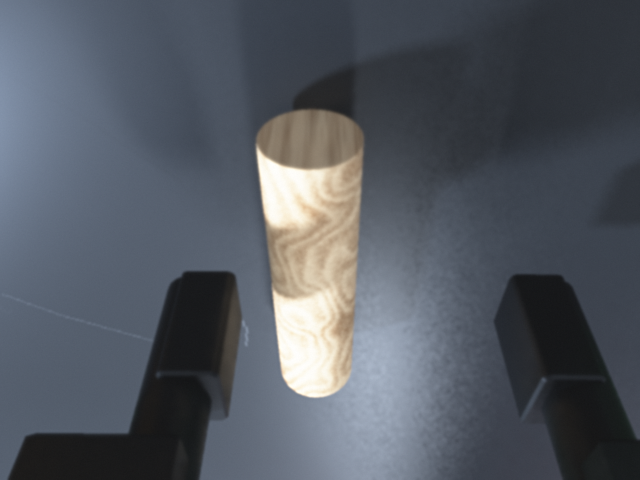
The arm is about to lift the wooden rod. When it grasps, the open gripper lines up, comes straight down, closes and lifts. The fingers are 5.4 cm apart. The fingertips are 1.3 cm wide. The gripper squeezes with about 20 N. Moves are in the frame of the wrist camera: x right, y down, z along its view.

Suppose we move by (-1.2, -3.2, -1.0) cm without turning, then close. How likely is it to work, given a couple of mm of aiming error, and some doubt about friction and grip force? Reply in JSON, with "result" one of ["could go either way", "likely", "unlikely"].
{"result": "likely"}

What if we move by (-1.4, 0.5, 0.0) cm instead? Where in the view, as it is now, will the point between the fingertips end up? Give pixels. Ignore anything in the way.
(302, 323)

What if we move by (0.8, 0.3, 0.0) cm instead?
(406, 314)

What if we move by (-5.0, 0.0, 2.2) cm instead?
(157, 288)

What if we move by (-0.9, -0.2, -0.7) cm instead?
(328, 288)
